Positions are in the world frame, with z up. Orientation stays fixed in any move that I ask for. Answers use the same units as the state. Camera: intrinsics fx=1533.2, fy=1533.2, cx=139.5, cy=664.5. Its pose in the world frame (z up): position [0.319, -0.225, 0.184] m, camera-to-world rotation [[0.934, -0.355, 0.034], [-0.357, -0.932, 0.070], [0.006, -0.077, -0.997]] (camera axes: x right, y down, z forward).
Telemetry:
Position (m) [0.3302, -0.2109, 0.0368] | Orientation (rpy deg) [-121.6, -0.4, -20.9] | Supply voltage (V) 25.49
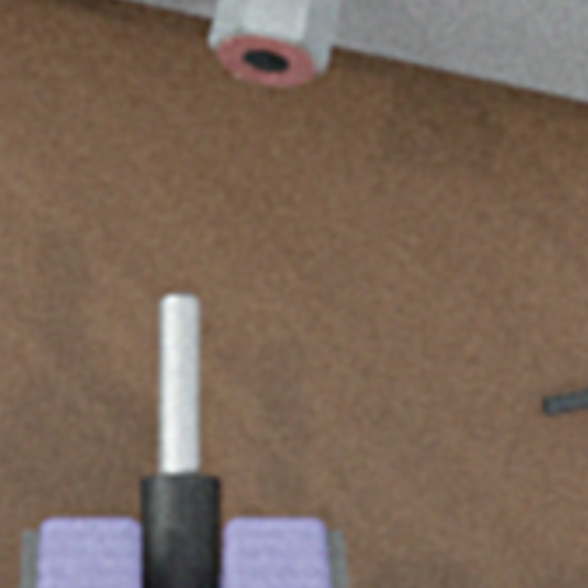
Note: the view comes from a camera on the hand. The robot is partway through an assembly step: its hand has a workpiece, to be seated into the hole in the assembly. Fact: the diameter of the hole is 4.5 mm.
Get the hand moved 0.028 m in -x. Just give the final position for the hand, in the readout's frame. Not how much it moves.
[0.3022, -0.2109, 0.0368]
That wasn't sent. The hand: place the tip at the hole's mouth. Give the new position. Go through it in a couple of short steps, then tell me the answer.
Now at [0.3302, -0.2109, 0.0368]
Move by [0.0135, 0.0144, 0.0115]
x: 0.3302 + 0.0135 = 0.3437
y: -0.2109 + 0.0144 = -0.1965
z: 0.0368 + 0.0115 = 0.0483
Final answer: [0.3437, -0.1965, 0.0483]
